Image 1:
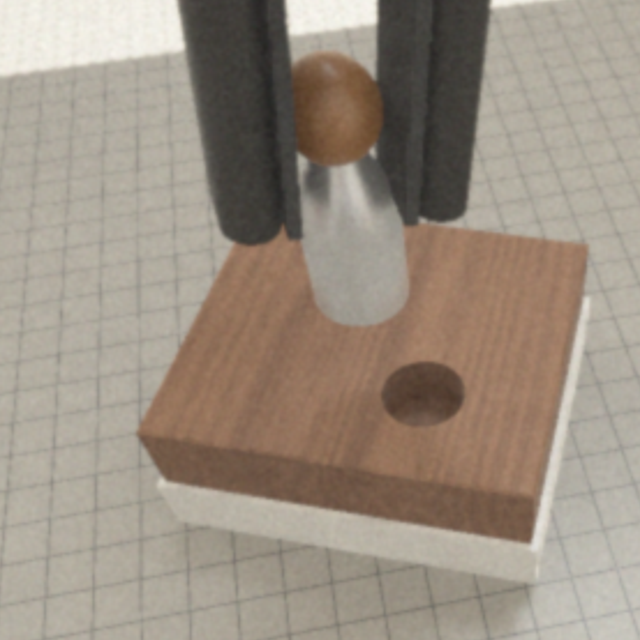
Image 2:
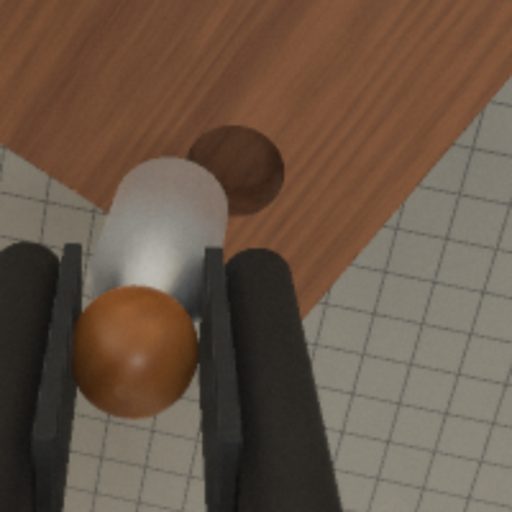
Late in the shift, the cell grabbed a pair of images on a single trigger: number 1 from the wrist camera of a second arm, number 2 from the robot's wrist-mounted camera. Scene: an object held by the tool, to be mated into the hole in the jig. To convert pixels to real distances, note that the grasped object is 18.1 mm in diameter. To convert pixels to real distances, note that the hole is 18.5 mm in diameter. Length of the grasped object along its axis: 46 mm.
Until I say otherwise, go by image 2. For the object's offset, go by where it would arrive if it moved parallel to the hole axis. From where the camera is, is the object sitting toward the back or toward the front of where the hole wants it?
front

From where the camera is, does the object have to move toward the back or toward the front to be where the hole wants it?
back

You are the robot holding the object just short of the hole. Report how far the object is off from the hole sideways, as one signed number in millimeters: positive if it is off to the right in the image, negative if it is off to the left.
-9 mm
